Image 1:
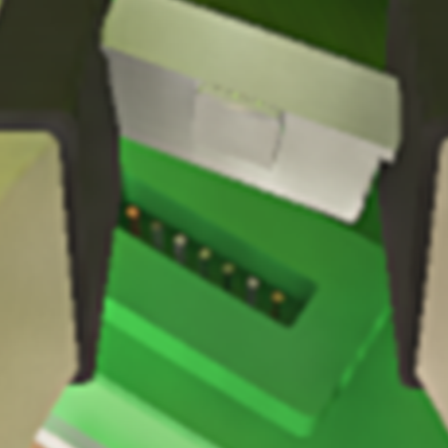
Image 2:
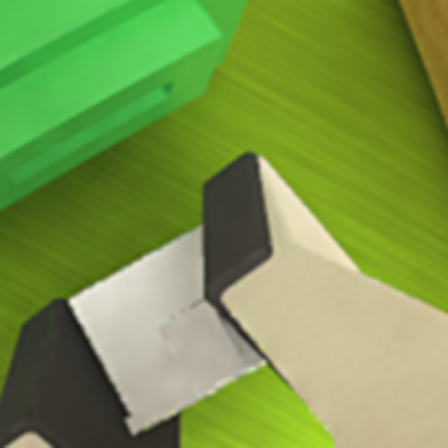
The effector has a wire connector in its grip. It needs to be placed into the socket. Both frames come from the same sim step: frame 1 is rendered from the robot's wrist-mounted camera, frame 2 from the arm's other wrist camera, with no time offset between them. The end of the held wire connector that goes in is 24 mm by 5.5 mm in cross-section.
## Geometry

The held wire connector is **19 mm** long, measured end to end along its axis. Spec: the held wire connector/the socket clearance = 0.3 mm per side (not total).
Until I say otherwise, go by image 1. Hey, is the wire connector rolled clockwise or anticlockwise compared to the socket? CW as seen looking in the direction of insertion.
Anticlockwise
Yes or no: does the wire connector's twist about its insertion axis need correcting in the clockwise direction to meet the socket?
Yes
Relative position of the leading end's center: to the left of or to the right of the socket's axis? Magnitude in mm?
Right, 3.5 mm
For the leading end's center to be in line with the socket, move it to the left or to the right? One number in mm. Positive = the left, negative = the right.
3.5
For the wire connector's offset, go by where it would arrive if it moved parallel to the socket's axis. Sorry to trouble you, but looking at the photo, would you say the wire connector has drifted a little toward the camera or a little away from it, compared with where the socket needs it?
away
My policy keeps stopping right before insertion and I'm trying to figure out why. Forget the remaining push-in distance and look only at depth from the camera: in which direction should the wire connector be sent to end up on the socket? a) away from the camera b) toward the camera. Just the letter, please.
b
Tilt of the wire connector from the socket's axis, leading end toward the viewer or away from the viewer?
Away
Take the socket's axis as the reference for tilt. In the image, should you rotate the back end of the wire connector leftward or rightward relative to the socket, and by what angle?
Leftward, 2°
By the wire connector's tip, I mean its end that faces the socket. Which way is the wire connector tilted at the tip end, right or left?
Left
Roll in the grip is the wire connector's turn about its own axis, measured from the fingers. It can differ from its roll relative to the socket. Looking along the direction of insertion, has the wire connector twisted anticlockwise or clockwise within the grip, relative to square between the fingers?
clockwise
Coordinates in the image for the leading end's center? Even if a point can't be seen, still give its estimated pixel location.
(242, 152)
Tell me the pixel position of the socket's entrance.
(204, 248)
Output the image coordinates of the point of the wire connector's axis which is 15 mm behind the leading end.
(253, 85)
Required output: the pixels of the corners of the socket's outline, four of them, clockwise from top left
(122, 169), (320, 284), (290, 331), (90, 212)
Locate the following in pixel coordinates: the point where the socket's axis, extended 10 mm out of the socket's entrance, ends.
(204, 207)
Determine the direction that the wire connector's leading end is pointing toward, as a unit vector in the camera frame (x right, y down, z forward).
[-0.05, 0.39, 0.92]
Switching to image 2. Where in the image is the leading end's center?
(152, 257)
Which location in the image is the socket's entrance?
(92, 132)
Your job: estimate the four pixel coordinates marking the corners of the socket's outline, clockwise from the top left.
(10, 172), (174, 79), (169, 97), (12, 186)
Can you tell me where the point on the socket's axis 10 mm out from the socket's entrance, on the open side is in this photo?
(134, 194)
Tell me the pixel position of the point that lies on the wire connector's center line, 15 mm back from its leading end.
(208, 357)
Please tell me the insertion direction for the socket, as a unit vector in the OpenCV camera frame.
[-0.54, -0.84, 0.06]
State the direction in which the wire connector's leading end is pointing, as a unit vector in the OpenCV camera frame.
[-0.48, -0.87, 0.13]
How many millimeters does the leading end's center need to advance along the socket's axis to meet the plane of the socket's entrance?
17.7 mm
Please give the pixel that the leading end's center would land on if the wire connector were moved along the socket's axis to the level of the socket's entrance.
(80, 148)
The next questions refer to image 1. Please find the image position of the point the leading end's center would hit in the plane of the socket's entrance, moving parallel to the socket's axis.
(238, 229)
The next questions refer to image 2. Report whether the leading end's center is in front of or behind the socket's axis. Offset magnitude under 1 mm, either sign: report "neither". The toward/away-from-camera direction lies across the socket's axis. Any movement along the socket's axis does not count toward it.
Behind
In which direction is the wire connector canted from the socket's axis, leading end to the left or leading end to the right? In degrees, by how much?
Right, 4 deg
